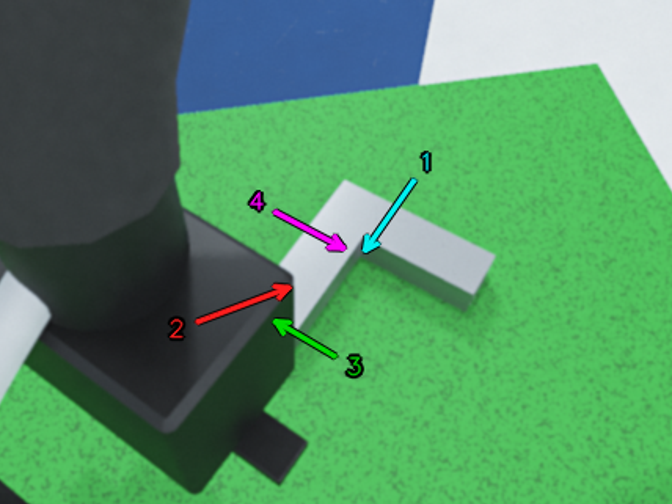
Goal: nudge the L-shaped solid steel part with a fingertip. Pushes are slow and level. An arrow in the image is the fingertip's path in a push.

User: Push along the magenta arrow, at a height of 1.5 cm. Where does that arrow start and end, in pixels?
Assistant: From (275, 212) to (342, 248)

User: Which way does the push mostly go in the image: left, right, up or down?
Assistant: right

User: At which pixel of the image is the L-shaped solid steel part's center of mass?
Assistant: (362, 260)

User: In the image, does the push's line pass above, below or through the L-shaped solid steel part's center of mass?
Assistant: Through it

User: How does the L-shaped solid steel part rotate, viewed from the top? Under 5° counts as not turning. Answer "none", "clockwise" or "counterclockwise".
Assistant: none
